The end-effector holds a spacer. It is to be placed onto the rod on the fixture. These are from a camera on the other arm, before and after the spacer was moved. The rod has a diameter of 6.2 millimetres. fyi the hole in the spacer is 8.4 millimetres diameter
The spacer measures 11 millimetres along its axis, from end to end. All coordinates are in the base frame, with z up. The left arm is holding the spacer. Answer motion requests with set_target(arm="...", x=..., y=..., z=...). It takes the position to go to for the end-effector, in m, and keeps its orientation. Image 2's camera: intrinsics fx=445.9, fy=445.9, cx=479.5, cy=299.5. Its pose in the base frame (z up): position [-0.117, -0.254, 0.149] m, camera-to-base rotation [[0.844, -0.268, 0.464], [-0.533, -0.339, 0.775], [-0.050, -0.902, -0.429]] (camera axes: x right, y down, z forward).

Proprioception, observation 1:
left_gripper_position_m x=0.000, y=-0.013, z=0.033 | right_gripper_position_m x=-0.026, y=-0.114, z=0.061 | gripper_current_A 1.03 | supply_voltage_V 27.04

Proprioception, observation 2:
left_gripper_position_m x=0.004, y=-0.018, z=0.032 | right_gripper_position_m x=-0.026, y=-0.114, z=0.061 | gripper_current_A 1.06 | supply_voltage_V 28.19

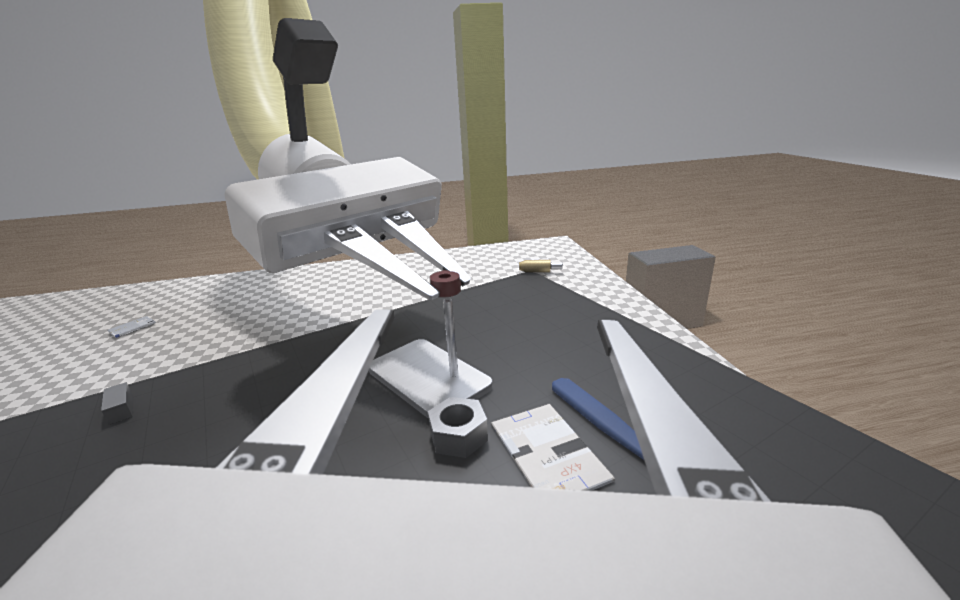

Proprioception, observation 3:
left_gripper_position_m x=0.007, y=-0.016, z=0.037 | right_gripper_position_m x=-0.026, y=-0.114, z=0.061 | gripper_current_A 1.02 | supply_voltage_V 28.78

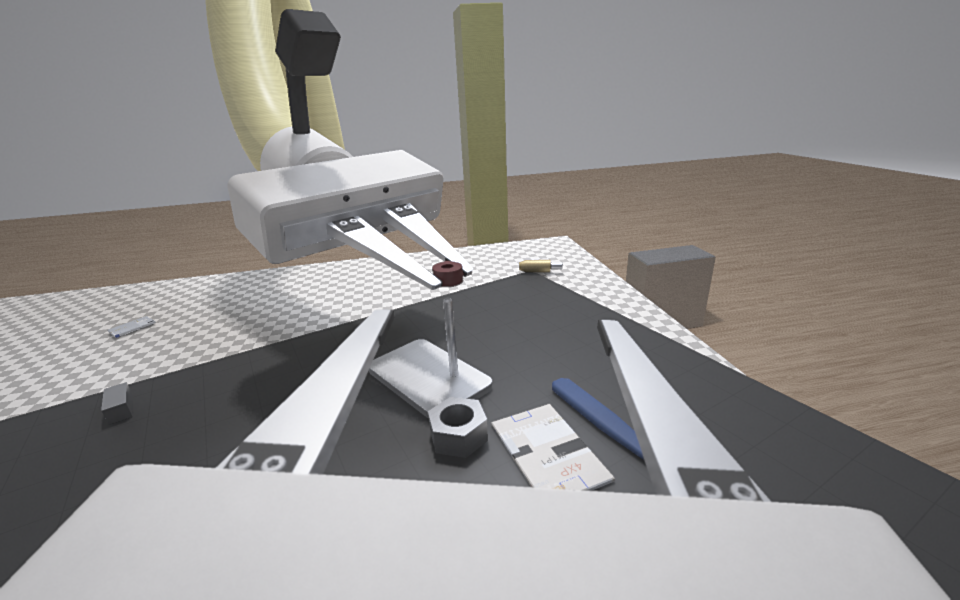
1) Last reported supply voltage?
28.78 V
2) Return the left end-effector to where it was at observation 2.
set_target(arm="left", x=0.004, y=-0.018, z=0.032)
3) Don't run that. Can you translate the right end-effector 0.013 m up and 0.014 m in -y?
set_target(arm="right", x=-0.026, y=-0.128, z=0.074)
